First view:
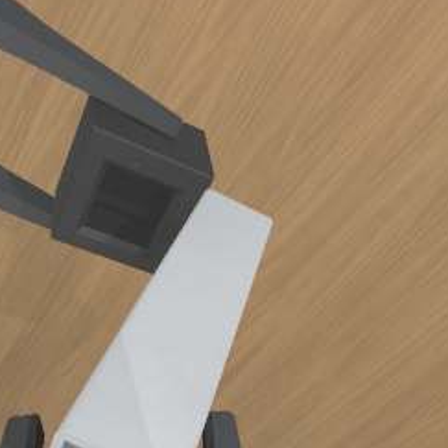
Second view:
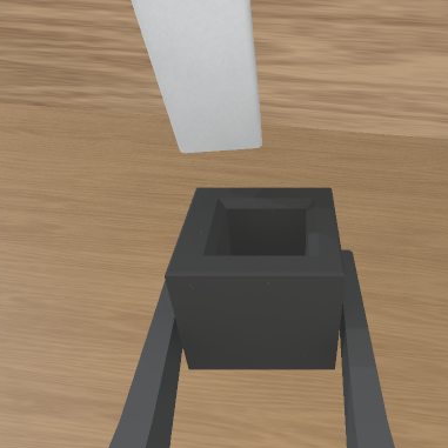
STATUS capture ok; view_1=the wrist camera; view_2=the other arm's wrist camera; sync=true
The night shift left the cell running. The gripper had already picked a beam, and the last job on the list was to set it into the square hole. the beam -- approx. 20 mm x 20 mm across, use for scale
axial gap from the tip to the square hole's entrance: 14.9 mm
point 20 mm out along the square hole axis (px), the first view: (130, 250)
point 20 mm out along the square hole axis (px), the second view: (259, 139)
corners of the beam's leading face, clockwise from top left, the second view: (183, 99), (258, 94), (262, 147), (179, 153)
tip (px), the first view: (225, 236)
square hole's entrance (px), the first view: (128, 212)
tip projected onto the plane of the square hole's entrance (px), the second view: (227, 177)
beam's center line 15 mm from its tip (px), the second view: (210, 66)
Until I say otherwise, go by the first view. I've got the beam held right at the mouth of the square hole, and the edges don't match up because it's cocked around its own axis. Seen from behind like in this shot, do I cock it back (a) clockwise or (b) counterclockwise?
a
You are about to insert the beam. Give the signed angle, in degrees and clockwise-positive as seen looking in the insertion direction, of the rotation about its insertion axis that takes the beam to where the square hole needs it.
+5°
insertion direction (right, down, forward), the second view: [0.00, 0.76, 0.65]
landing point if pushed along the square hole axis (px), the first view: (219, 208)
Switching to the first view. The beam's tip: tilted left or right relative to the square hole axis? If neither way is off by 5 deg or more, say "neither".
right
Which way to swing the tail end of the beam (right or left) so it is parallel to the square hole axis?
right
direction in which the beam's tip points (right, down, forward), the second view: [0.01, 0.49, 0.87]
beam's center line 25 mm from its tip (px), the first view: (207, 274)
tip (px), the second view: (221, 122)
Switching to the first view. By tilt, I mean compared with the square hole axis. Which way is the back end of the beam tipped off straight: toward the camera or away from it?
The back end is tipped toward the camera.
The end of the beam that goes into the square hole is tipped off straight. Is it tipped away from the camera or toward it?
away
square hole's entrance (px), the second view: (264, 224)
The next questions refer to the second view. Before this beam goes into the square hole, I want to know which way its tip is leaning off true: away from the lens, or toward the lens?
Away from the lens
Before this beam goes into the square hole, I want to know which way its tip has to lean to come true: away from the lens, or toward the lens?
Toward the lens
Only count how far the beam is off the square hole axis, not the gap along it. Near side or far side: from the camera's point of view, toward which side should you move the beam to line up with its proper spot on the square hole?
Near side
